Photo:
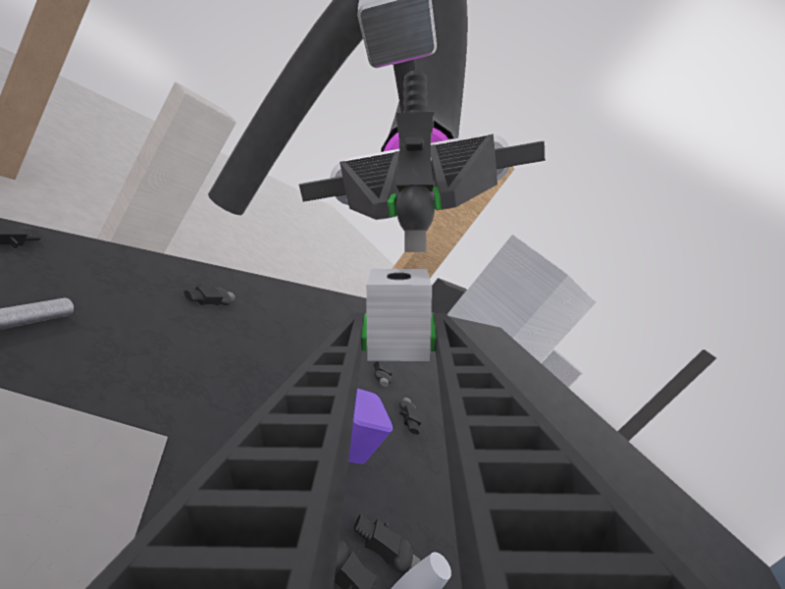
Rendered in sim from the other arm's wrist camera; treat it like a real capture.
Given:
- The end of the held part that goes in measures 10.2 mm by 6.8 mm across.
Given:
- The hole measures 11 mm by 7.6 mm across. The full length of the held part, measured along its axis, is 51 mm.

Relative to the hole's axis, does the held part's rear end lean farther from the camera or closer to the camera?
farther
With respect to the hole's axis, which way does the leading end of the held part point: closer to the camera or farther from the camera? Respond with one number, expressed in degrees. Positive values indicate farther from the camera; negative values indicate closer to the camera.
-9
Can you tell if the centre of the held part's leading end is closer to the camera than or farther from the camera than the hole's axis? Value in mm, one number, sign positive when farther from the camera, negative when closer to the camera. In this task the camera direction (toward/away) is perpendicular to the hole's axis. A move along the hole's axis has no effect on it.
2.8
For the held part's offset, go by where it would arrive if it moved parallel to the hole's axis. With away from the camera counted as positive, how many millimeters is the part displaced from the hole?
2.8 mm
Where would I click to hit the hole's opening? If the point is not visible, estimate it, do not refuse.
[399, 276]
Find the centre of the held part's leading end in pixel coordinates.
[415, 252]
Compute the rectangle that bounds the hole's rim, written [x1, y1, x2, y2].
[386, 272, 411, 280]
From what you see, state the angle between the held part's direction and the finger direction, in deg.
75 deg
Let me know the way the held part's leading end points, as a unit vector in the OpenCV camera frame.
[0.01, 0.99, 0.11]
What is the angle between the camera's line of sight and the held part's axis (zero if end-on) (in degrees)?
89 deg
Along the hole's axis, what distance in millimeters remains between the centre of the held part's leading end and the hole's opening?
7.1 mm
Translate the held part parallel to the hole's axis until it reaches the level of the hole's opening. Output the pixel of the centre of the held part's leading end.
[415, 274]
